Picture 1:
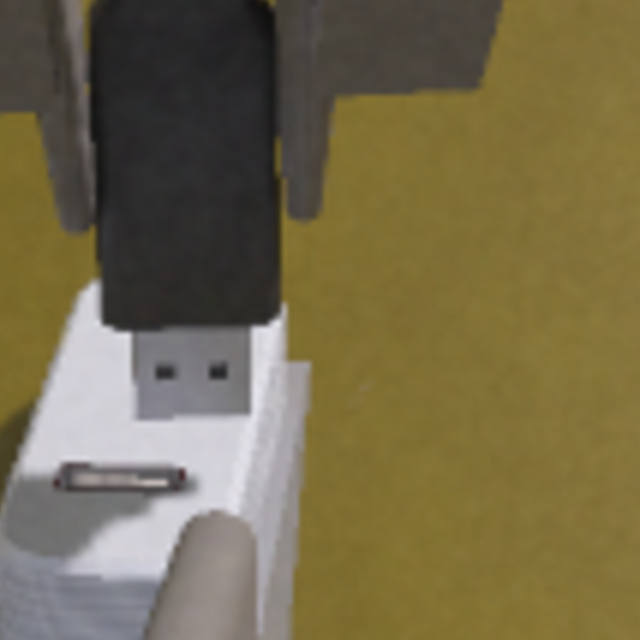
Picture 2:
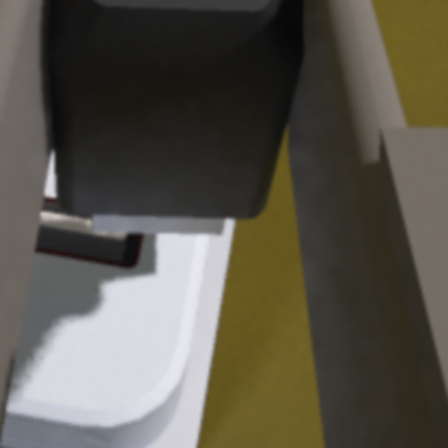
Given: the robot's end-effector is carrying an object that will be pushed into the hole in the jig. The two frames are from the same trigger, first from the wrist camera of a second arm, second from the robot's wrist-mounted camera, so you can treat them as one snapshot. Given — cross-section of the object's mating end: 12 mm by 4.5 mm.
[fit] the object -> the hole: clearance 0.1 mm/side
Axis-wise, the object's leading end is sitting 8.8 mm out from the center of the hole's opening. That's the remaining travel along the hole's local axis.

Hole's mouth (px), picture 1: [120, 478]
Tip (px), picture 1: [193, 408]
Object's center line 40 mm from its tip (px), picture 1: [182, 51]
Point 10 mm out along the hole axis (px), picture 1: [116, 394]
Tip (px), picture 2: [157, 210]
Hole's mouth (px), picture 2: [74, 230]
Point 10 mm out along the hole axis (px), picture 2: [73, 188]
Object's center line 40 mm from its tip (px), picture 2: [176, 19]
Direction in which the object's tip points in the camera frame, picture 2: [-0.06, 0.51, 0.86]
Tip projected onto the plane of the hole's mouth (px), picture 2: [154, 246]
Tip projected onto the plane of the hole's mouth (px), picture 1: [195, 482]
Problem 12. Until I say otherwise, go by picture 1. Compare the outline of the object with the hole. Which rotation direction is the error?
Counterclockwise
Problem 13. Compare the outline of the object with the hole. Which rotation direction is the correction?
Clockwise
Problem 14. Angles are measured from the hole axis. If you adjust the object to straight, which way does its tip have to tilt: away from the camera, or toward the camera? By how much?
Toward the camera, 3 degrees
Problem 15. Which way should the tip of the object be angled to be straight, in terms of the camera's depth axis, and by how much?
Toward the camera, 3°
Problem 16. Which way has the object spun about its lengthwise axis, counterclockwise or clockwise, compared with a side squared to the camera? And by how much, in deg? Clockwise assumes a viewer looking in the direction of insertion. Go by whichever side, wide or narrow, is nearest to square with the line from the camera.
Counterclockwise, 1°
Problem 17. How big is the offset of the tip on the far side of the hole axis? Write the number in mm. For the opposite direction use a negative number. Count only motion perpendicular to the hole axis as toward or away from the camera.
-1
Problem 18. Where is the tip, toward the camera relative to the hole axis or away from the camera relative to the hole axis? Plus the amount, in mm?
Toward, 1 mm
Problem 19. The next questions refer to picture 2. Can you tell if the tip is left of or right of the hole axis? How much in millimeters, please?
Right, 8 mm
